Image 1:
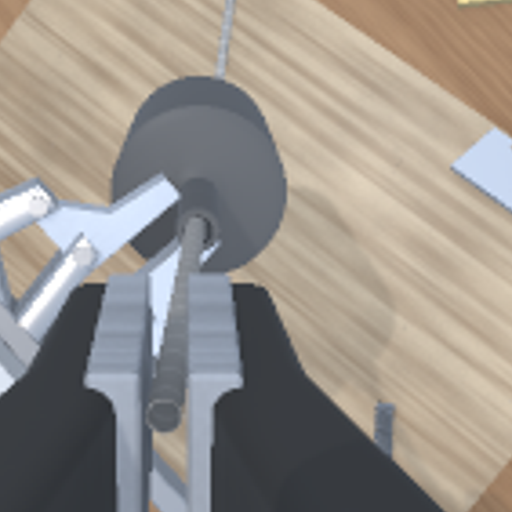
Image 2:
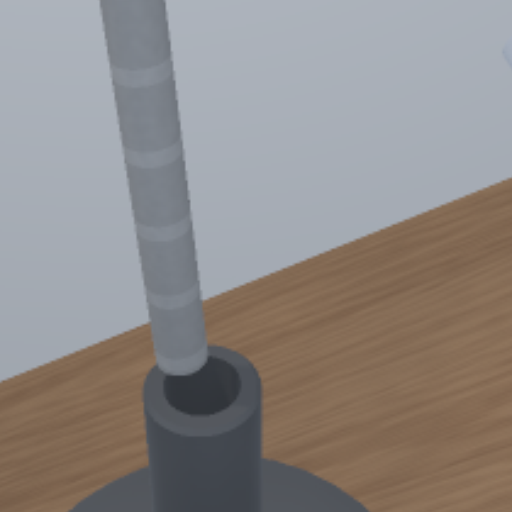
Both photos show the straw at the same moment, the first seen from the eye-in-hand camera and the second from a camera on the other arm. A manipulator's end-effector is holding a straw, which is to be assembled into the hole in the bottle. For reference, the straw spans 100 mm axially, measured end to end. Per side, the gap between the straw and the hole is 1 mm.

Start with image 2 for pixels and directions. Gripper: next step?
Swing the straw's tail end 3° to the right, pivoting on its tip. Move the straw 1.4 mm to the right. Then guide it straight in.
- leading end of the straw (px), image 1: (195,227)
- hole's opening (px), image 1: (198,230)
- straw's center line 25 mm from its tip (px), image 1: (190,255)
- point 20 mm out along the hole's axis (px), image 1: (198,258)
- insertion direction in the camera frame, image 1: [0.01, -0.24, 0.97]
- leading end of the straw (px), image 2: (182,355)
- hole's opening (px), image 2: (202,384)
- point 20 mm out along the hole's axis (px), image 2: (192,181)
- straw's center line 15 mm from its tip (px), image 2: (160,202)
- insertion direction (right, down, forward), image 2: [0.01, 0.86, 0.51]
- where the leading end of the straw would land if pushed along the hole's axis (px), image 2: (183,379)
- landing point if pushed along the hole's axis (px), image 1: (195,223)
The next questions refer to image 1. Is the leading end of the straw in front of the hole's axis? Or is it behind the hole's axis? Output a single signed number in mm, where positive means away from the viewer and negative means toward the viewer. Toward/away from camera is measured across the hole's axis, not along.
-1.5
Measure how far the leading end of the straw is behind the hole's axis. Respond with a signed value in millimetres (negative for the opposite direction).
-1.5
